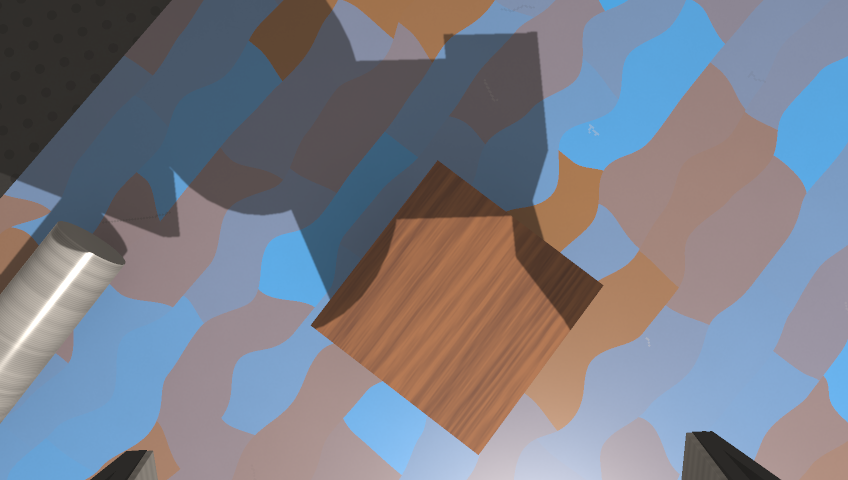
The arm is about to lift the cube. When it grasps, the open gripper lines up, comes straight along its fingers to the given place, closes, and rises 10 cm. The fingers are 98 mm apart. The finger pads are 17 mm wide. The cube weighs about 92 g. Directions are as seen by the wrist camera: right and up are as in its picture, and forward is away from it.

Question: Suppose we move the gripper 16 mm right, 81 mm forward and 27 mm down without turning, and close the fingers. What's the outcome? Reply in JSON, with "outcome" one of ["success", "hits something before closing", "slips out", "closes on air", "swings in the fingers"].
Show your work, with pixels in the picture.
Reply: Open fingertips: (316, 474) and (627, 463)
Their height above the table: 12 mm
Way in: clear.
Between the pads: nothing. They close 9 mm to the side of it.
Answer: {"outcome": "closes on air"}

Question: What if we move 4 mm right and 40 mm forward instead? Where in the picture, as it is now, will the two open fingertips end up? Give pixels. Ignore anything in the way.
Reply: (242, 426) and (633, 413)

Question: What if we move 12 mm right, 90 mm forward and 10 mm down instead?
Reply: (309, 411) and (606, 401)

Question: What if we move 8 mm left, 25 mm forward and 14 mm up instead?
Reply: (170, 383) and (601, 369)
